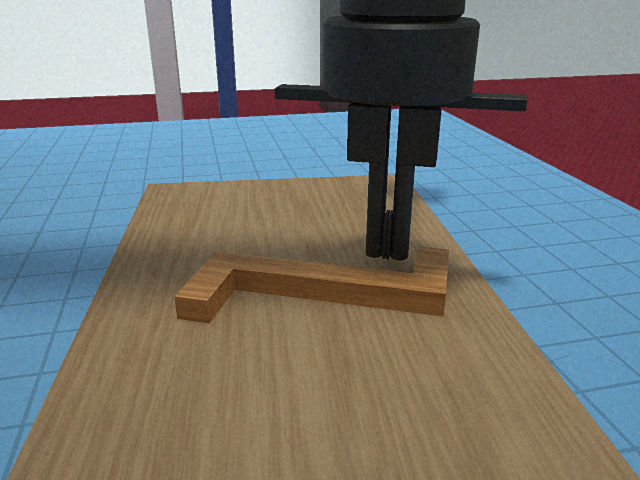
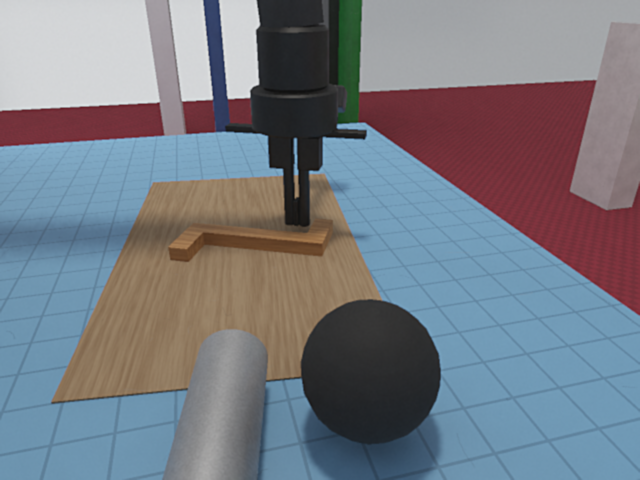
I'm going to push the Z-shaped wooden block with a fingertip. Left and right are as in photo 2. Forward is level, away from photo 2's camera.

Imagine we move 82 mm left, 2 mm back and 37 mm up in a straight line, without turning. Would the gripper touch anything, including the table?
No.
